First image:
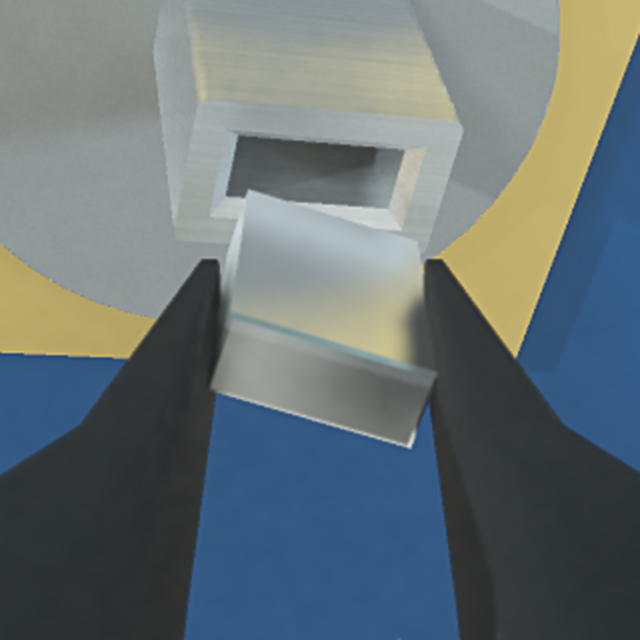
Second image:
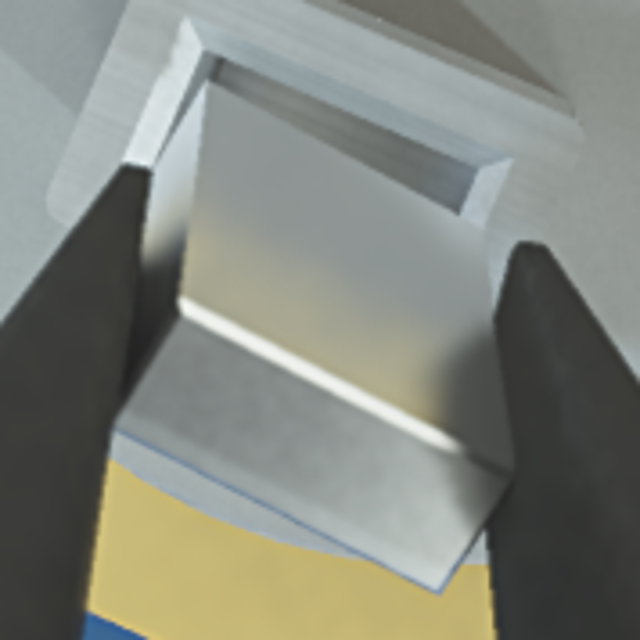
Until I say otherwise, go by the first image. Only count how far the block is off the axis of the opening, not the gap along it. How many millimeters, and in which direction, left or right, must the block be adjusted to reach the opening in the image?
1.5 mm, right
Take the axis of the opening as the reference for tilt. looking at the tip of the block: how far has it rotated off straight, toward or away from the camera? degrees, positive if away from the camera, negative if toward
+19°
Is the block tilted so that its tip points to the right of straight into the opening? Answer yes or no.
yes
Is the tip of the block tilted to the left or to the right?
The tip is tilted to the right.
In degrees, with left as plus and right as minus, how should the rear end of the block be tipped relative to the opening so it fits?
-5°
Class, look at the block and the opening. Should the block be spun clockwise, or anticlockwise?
anticlockwise
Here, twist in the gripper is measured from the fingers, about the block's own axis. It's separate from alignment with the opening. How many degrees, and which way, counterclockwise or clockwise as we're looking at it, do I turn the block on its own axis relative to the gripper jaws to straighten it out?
18 degrees counterclockwise
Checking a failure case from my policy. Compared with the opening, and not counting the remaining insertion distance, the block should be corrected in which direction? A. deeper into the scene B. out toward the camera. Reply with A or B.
A
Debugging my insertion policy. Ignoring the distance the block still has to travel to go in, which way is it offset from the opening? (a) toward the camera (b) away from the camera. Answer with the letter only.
a
